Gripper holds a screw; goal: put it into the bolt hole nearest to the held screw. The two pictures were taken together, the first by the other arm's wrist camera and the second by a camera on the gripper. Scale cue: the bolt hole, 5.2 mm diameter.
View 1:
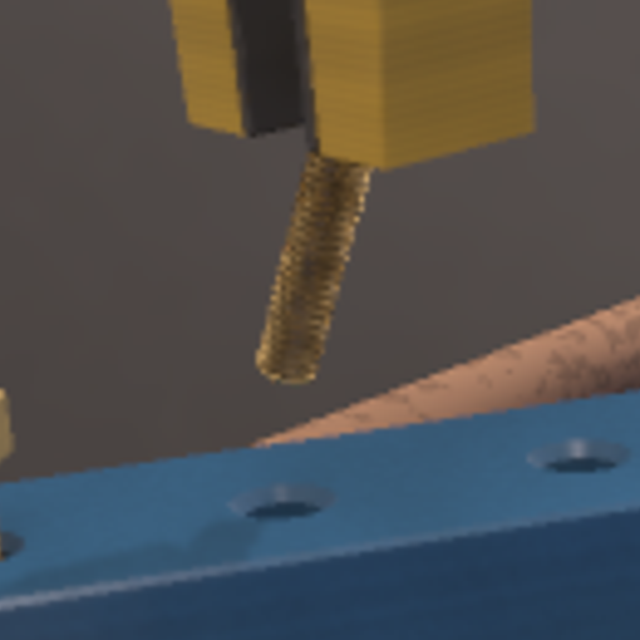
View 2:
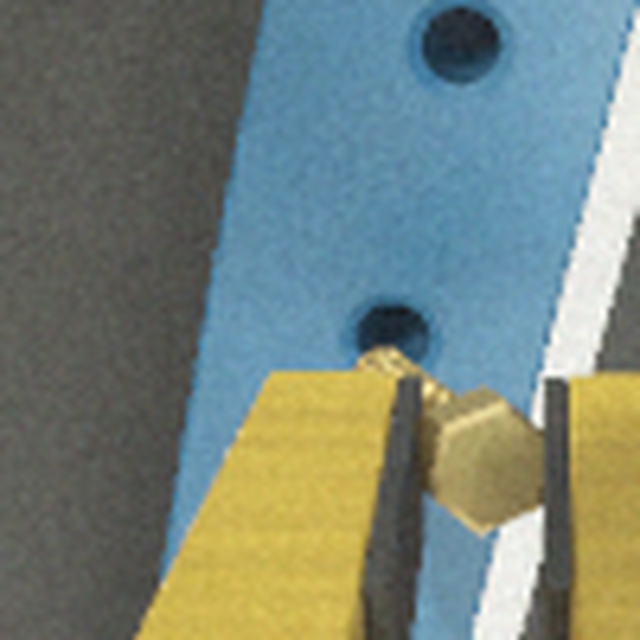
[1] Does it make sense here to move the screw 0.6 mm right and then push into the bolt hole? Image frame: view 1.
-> Not yet. That move goes the wrong way. Tilt the screw's back end 17° left and 14° to the far side, pivoting on its tip. Move the screw 0.6 mm left. Then slide it straight in.
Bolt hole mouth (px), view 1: [283, 501]
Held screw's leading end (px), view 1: [285, 370]
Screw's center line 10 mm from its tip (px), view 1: [324, 219]
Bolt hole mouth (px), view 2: [391, 343]
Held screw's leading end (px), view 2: [380, 377]
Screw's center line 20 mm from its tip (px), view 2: [476, 454]
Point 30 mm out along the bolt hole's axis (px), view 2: [343, 541]
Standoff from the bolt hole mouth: 8.4 mm
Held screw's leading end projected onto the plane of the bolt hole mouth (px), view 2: [392, 333]
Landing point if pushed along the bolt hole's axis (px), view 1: [292, 499]
